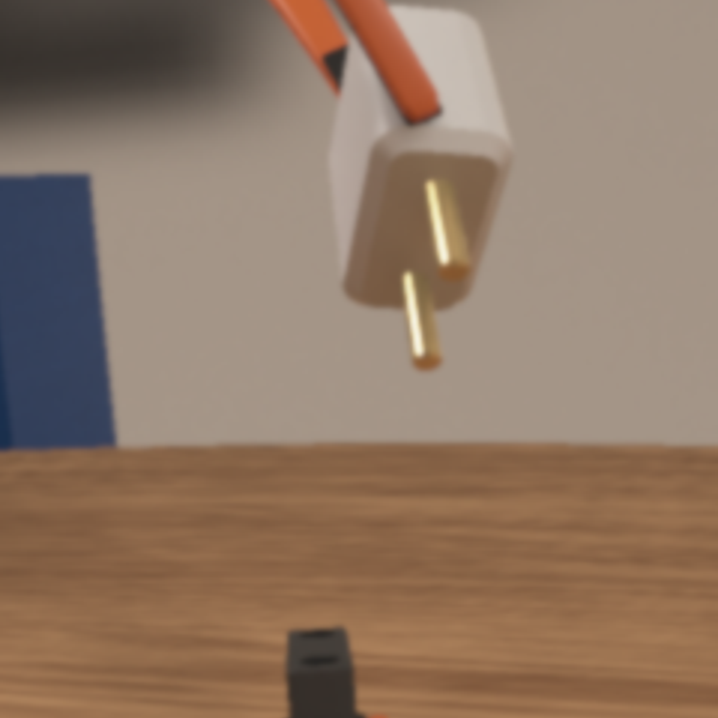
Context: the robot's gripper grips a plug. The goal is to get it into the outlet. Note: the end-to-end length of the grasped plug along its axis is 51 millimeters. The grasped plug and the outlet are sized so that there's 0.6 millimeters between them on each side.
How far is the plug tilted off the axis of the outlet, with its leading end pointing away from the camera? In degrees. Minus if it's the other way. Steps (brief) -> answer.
If it were straight, the plug would be seen about 92° from end-on
It's seen about 131° from end-on
Its rear end leans 131 - 92 = 39° further from the camera, so its leading end points nearer to the camera
=> -39
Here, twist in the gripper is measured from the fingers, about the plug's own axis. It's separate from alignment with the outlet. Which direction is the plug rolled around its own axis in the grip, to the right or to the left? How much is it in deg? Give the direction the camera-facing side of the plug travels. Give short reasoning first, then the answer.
Across its leading end, its midline runs from (425,319) to (455,321)
Square in the fingers, that would run from (425,322) to (455,318)
So it's rolled about 14° to the right
=> Right, 14 deg
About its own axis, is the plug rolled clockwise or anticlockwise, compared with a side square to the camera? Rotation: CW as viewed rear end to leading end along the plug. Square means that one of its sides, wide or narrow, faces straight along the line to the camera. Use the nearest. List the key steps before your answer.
Across its leading end, its midline runs from (425,319) to (455,321)
Square to the camera, that would run from (425,322) to (455,318)
So it's rolled about 18° anticlockwise
=> Anticlockwise
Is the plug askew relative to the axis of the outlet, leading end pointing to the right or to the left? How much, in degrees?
Right, 2 deg
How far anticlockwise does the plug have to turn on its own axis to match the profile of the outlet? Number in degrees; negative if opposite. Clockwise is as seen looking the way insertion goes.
-9
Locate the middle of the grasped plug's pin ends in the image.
(440,320)
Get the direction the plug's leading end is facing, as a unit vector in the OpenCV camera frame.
[0.06, 0.89, -0.45]
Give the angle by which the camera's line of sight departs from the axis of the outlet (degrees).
79 deg
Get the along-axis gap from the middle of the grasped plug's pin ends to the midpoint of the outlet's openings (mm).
44.5 mm
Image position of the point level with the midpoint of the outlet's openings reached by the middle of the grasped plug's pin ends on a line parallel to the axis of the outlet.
(459,636)
